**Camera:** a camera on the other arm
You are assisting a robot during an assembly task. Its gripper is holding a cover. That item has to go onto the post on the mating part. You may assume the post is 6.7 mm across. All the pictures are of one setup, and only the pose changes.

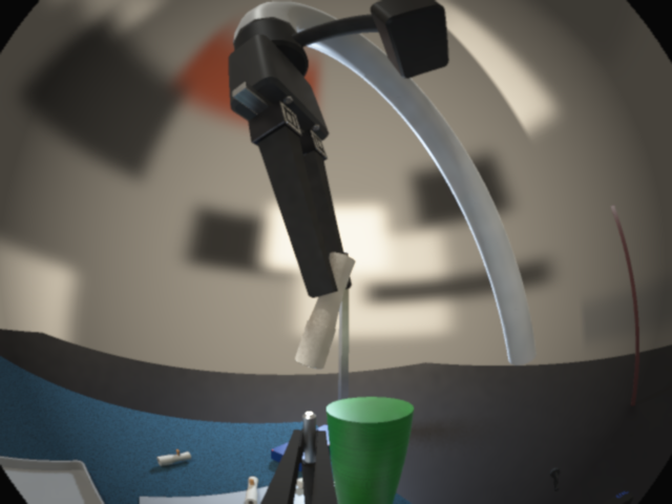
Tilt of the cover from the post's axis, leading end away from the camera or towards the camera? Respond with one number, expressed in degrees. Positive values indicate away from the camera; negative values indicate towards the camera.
-1

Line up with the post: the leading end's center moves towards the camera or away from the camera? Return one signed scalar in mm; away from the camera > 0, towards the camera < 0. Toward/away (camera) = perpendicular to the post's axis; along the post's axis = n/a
2.0

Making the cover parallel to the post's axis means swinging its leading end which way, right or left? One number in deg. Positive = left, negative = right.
-17

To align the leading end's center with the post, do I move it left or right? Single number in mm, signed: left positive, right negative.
0.4

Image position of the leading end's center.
(309, 363)

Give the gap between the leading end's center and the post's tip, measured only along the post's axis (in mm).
27.2 mm

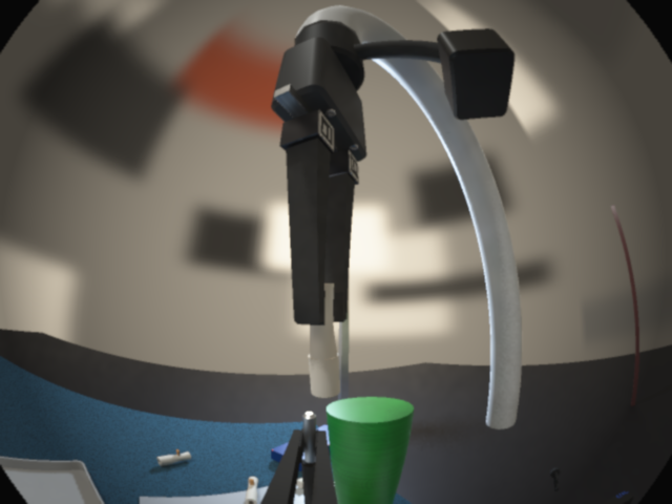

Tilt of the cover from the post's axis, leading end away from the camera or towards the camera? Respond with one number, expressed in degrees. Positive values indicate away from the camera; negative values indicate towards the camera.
6

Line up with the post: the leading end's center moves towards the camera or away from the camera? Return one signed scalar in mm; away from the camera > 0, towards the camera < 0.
-0.7

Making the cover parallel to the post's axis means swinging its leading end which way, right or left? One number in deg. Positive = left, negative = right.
3

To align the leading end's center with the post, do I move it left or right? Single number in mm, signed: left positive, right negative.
8.3

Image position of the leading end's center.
(325, 391)

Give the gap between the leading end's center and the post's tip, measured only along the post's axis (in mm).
11.8 mm

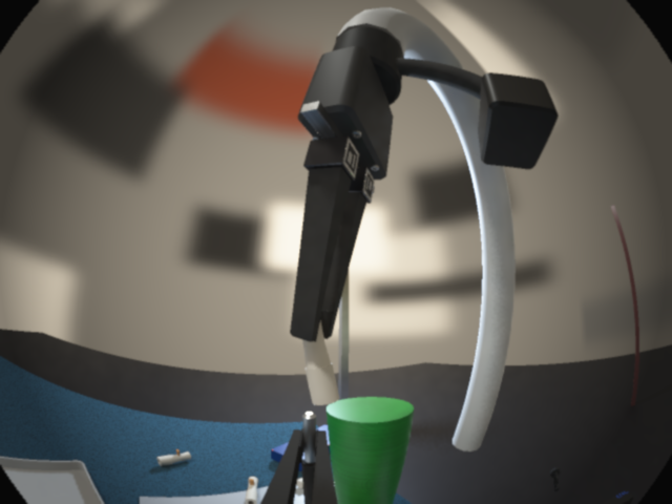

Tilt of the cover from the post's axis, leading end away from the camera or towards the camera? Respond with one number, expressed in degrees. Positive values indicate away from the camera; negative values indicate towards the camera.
-4

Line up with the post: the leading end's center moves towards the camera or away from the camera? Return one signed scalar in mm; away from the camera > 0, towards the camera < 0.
-7.1

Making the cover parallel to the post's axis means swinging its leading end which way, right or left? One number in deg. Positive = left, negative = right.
11

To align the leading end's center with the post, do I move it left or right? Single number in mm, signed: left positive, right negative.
8.6

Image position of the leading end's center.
(326, 400)

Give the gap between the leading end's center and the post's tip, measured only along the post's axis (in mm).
4.2 mm

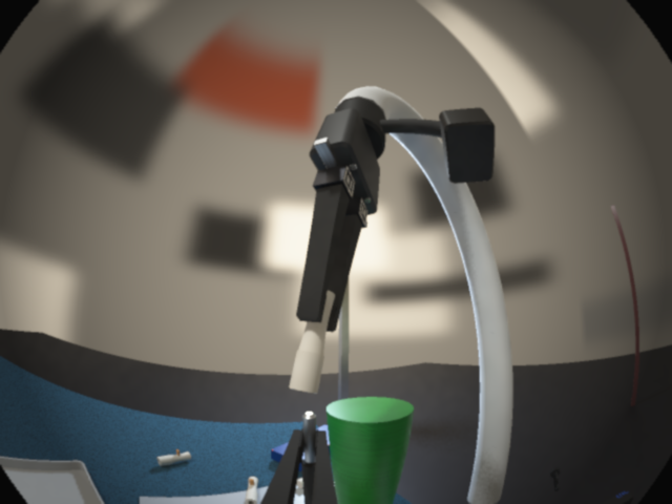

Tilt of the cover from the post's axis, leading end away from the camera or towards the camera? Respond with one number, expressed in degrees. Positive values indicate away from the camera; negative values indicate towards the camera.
-18

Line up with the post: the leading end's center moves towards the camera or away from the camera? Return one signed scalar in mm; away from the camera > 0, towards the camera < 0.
-2.1

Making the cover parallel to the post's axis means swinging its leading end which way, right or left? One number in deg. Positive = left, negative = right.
-12

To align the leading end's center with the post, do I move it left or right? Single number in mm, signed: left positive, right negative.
-2.8

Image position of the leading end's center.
(303, 391)

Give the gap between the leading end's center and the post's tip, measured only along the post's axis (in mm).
11.8 mm

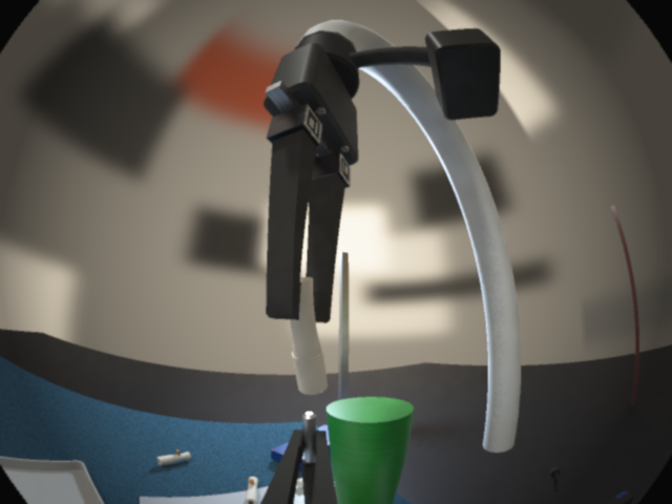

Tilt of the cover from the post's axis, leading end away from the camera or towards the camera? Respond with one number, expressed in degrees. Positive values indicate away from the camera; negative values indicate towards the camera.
16

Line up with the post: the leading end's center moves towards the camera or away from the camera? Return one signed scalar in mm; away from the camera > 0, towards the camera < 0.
-0.8

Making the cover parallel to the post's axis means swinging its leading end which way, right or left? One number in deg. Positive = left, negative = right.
7

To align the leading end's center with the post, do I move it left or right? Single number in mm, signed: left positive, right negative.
2.1

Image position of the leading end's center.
(313, 386)

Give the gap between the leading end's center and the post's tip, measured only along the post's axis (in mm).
14.6 mm

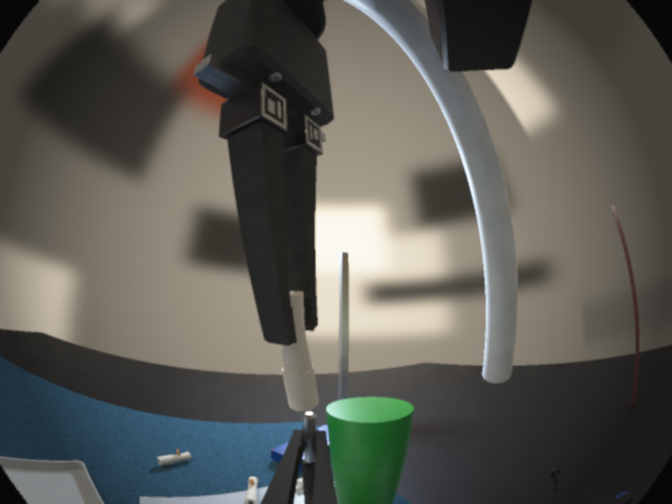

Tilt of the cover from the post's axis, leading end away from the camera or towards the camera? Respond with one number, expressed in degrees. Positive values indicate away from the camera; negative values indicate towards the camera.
13

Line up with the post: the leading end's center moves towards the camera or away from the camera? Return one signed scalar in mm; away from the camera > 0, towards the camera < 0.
3.9

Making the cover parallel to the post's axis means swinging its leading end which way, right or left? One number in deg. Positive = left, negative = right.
7

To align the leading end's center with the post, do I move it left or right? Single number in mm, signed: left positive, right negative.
-2.5

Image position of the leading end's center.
(303, 402)

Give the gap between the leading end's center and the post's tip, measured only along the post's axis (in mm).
7.7 mm

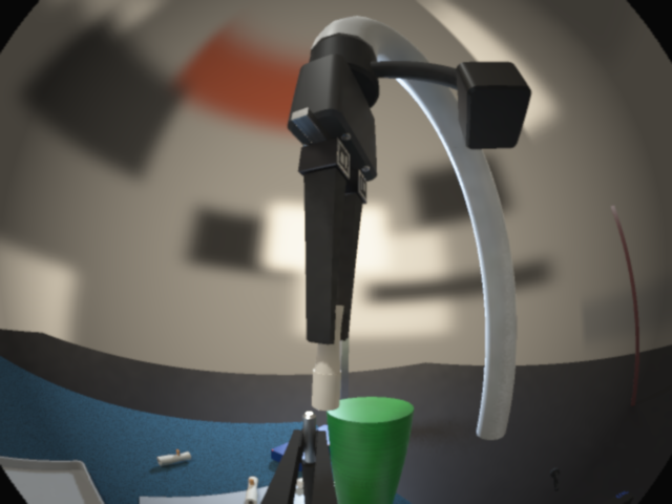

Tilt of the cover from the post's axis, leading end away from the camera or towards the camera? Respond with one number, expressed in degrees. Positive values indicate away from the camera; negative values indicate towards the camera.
0

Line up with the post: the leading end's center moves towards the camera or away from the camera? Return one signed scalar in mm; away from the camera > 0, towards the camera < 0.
-6.0

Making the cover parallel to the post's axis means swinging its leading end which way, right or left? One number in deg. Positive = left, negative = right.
-3

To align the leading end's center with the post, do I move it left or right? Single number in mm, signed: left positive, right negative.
8.3

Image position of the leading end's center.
(325, 405)

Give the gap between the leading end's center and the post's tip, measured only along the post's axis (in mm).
1.8 mm

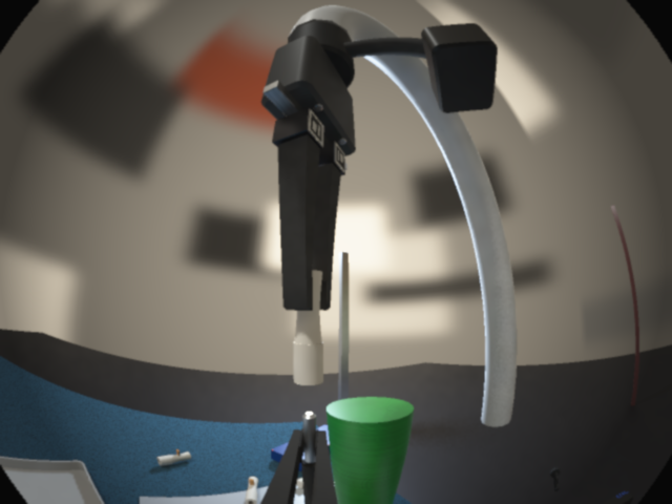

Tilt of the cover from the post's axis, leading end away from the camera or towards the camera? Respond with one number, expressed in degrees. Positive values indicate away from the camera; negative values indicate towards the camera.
0

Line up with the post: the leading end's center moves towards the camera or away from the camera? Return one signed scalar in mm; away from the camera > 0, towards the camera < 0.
0.0

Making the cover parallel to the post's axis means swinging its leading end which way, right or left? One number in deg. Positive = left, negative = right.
0

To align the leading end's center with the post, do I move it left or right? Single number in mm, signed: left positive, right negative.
0.0

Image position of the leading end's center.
(308, 381)

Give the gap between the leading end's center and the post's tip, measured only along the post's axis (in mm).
17.6 mm
